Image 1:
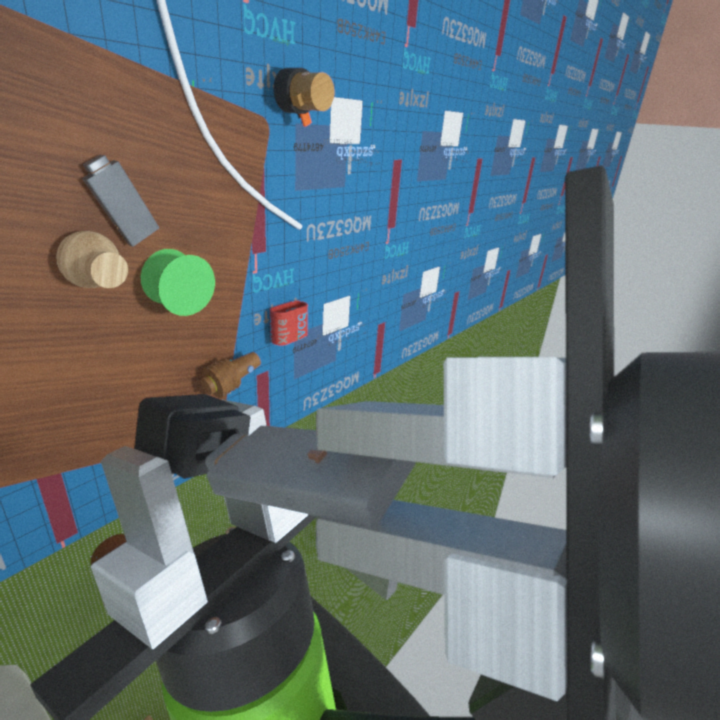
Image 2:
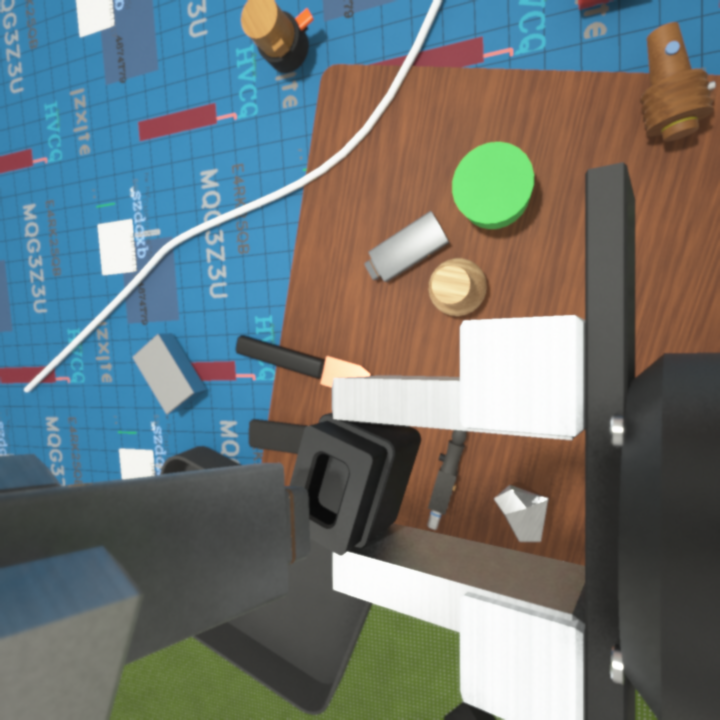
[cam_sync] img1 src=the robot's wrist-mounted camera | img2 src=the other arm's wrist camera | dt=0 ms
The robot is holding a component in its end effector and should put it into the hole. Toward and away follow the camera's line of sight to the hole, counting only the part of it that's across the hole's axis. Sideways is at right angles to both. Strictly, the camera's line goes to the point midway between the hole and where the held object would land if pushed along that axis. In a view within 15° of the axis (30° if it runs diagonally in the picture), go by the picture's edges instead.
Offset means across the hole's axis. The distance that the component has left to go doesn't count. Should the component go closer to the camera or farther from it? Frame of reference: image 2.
Closer

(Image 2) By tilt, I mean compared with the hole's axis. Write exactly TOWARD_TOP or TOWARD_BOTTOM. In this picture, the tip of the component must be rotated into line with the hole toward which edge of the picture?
TOWARD_TOP

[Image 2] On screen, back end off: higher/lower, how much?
Higher, 11°

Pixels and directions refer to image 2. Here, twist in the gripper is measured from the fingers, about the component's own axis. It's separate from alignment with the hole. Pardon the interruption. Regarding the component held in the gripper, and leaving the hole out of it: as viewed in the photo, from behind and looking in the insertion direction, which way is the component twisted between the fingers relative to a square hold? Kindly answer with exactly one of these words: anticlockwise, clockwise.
anticlockwise

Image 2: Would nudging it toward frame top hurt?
No

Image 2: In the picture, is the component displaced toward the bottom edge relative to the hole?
Yes

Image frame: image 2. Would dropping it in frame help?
No

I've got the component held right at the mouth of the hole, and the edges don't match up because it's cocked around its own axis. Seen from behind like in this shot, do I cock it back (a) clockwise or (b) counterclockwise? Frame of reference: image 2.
a

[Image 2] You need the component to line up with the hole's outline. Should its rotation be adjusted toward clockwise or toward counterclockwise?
It should be adjusted toward clockwise.

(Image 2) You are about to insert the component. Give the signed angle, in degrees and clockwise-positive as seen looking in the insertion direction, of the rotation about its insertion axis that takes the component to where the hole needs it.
+27°

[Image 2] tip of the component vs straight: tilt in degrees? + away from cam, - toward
-4°

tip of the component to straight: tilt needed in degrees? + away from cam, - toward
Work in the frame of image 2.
+4°

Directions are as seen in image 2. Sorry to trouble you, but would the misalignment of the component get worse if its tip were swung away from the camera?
No
